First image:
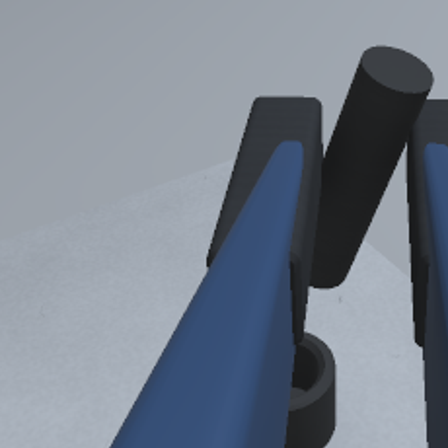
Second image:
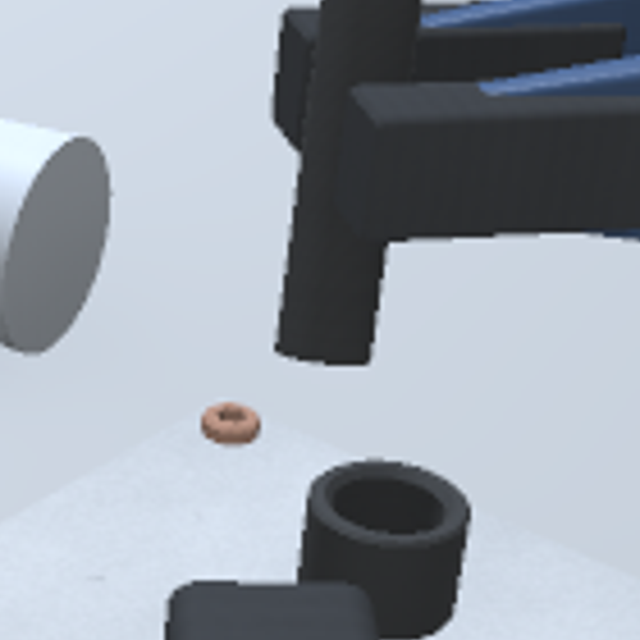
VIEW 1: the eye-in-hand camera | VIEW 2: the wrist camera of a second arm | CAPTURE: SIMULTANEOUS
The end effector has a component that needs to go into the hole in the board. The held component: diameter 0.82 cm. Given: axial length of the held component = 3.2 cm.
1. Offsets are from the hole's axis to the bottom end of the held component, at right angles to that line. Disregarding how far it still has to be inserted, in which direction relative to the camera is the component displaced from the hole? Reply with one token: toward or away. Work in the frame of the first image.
away

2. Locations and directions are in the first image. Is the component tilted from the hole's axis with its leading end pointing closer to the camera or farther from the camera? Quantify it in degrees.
farther, 10°

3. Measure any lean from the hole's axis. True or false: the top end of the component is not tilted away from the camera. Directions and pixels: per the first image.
True

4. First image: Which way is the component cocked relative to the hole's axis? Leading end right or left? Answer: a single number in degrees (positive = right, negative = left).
-16

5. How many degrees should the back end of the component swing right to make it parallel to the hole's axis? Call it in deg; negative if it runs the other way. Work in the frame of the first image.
-16

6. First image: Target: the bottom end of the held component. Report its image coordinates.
(317, 263)

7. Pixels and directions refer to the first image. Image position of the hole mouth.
(280, 365)

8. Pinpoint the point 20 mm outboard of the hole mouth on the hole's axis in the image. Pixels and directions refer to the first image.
(273, 242)

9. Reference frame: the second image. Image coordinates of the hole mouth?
(389, 499)

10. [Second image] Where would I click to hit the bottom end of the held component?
(322, 356)

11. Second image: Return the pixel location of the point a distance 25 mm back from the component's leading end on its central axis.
(364, 57)

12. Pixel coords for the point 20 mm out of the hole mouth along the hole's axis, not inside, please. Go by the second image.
(420, 291)

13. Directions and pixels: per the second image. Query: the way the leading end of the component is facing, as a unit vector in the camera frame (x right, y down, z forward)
[-0.10, 0.96, 0.26]

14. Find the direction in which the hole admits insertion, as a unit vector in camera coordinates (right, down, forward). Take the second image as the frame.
[-0.04, 0.83, 0.55]

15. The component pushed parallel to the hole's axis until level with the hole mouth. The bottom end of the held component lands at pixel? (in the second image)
(307, 477)

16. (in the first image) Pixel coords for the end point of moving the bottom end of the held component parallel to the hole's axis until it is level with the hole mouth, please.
(319, 332)

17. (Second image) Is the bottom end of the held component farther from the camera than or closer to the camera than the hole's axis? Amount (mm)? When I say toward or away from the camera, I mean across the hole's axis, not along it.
farther, 2.0 mm

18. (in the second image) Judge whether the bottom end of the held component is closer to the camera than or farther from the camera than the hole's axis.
farther
